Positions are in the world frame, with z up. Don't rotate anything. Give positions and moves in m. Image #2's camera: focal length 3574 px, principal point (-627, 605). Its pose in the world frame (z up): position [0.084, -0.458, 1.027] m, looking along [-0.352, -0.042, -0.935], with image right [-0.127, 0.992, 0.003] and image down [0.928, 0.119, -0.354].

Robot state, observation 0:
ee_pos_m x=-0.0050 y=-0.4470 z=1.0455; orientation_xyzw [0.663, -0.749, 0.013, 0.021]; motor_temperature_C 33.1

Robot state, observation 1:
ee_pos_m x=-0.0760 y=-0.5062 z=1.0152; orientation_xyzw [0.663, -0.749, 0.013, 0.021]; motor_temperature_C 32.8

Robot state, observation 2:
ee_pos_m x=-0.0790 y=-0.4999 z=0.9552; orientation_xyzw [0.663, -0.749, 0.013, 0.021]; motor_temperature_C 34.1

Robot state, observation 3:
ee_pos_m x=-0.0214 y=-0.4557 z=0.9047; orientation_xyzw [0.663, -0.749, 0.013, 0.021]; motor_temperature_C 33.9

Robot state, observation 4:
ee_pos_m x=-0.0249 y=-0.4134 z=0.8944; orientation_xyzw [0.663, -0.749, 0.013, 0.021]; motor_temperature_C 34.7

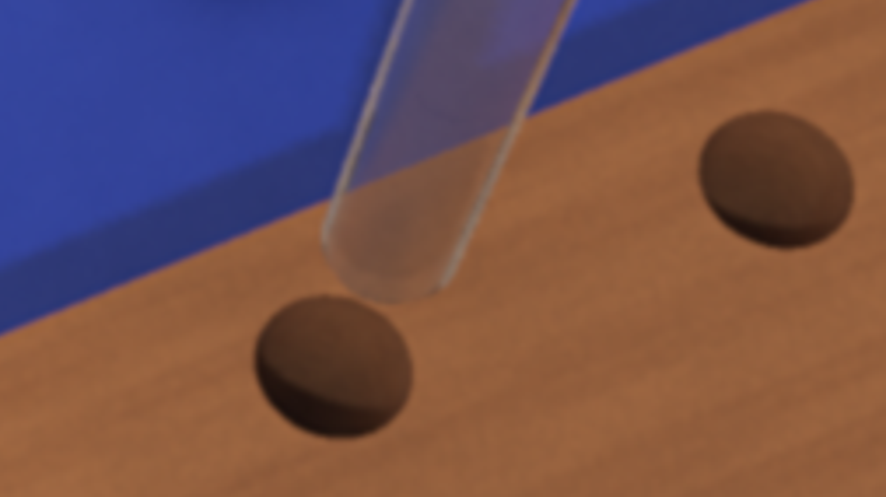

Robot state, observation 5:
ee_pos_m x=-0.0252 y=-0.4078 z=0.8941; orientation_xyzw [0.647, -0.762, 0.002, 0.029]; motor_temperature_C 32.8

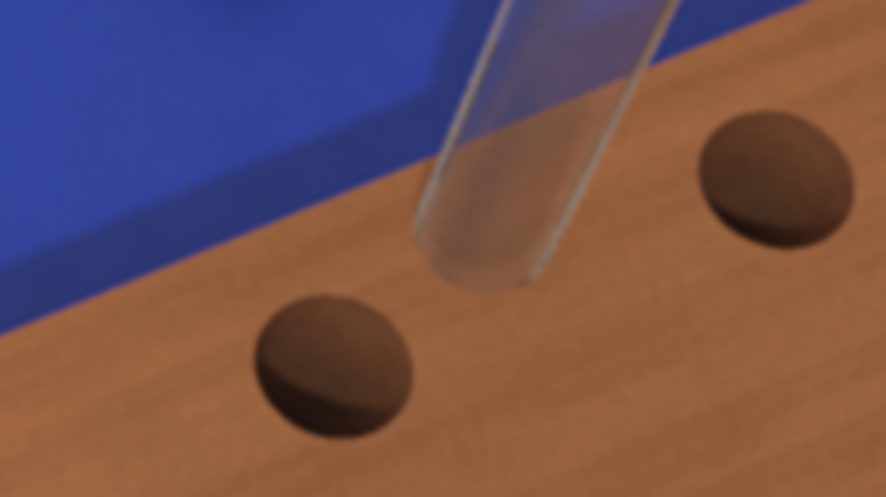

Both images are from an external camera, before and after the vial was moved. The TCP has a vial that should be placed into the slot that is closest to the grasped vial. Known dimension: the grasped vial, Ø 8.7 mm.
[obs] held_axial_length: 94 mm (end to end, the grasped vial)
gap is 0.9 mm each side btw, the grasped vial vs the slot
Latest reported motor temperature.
32.8 C
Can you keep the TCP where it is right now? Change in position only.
x=0.0000 y=0.0000 z=0.0000
